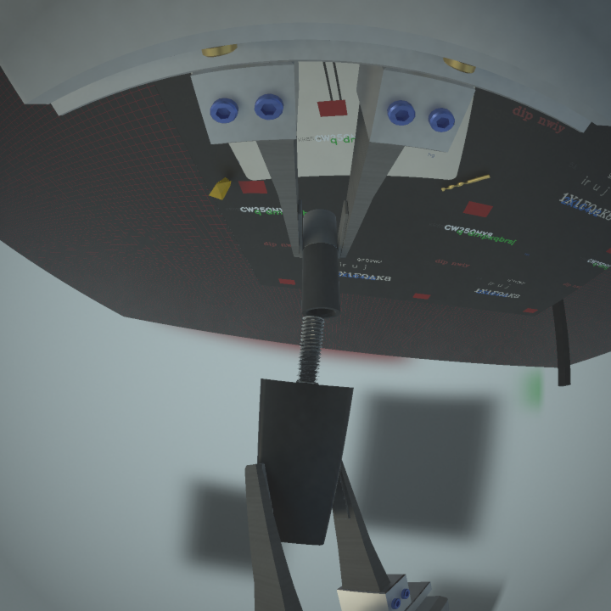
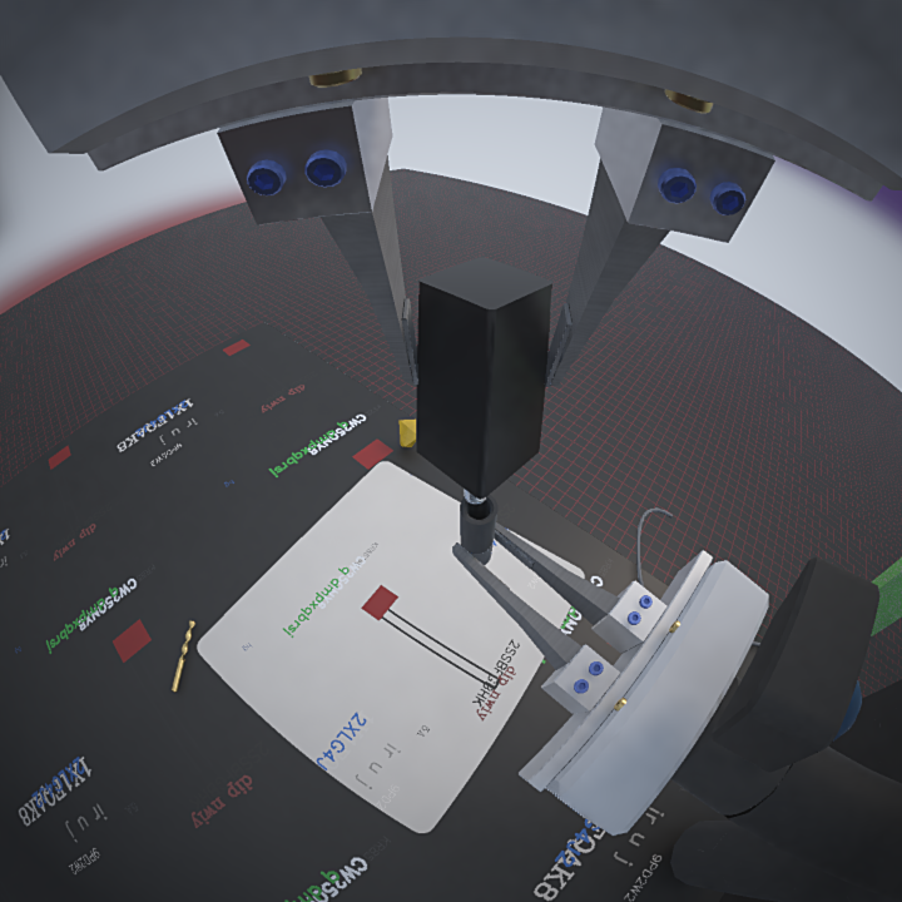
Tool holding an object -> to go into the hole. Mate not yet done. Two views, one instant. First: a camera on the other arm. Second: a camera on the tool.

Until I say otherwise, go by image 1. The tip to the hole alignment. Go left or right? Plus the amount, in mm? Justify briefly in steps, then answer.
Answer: Tip at (313,318), hole at (321,313)
Gap along the axis ≈ 0.6 mm
Pushed straight in, it lands at (313,316)
Its miss has a component of 7.4 px left
Scale that way ≈ 2.87 px/mm
Offset = 7.4 / 2.87 = 2.6 mm
So: right, 2.6 mm
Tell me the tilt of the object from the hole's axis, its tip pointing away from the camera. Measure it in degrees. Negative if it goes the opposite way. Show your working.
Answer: If it were straight, the object would be seen about 73° from end-on
It's seen about 77° from end-on
Its back end leans 77 - 73 = 4° away from the camera, so its tip points towards the camera
So: -4
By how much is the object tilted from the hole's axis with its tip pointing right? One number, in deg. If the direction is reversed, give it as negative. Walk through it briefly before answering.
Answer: Tip at (313,318)
50 mm back along its center line: (299,459)
If it were straight, that would be at (312,461)
The difference has a component of 14.0 px left
At about 2.97 px/mm, that's 14.0 / 2.97 = 4.7 mm
Its back end leans asin(4.7 / 50) = 5° that way, so its tip points right
So: +5
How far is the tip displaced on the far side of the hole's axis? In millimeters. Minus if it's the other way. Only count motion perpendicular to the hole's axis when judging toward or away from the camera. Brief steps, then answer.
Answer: Image 1: tip at (313,318), hole at (321,313)
Image 2: tip at (475,495), hole at (478,507)
Let g be the gap along the axis, d the offset away from image 1's camera, and s the offset to the right in image 1
s ≈ -2.6 mm
In image 1 it looks 1.7 mm out along the axis: 0.95 g + 0.3 d = 1.7
In image 2 it looks -1.5 mm across the axis (right is positive): -0.79 d - 0.62 s = -1.5
Solving: g = 0.5 mm, d = 3.9 mm
So: +3.9
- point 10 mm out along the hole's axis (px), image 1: (321,342)
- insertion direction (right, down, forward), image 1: [0.01, -0.94, 0.33]
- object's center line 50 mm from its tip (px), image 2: (482,378)
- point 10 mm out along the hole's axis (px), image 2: (479,492)
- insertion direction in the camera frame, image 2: [0.03, 0.61, 0.79]
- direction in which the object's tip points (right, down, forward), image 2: [0.01, 0.69, 0.72]
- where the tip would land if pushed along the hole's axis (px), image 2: (475,496)
